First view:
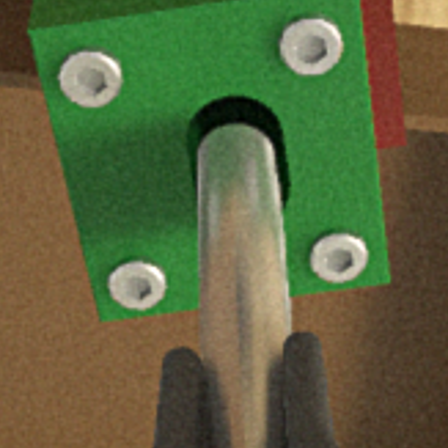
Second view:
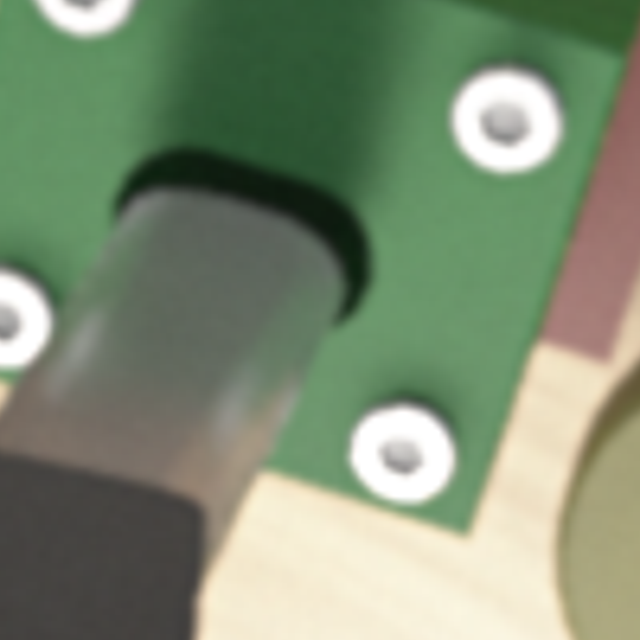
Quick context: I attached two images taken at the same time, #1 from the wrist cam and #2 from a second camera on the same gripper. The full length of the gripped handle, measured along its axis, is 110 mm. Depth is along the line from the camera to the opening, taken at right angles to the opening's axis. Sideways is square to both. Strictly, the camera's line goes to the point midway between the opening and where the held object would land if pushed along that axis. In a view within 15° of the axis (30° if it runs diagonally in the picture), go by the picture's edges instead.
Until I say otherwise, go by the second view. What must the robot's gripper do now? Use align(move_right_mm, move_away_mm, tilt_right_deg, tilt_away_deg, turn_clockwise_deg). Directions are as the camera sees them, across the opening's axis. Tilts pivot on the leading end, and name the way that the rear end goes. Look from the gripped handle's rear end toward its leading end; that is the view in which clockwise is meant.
align(0.0, 0.0, 0, 0, 0)
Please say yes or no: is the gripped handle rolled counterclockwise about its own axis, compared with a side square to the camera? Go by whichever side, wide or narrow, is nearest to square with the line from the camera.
yes
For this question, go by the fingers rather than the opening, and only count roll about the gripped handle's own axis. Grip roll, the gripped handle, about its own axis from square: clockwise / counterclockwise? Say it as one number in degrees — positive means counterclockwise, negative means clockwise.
0.0
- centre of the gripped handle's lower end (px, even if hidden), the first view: [238, 164]
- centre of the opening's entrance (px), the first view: [238, 163]
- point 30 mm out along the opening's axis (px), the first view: [246, 323]
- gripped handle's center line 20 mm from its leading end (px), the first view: [243, 266]
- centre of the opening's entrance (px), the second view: [242, 242]
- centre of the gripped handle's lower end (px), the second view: [242, 243]
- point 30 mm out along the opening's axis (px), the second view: [114, 468]
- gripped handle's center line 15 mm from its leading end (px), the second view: [182, 348]
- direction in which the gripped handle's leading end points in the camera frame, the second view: [0.20, -0.40, 0.89]
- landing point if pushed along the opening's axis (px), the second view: [242, 242]
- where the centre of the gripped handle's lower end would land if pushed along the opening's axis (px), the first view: [238, 163]
